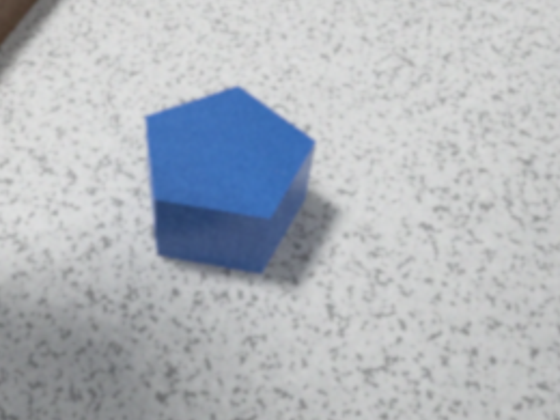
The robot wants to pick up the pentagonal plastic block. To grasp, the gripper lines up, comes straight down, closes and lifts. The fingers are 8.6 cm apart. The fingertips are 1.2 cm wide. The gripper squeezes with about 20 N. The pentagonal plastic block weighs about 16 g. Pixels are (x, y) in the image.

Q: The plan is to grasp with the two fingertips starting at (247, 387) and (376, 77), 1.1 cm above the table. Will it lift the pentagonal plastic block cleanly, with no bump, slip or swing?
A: No.
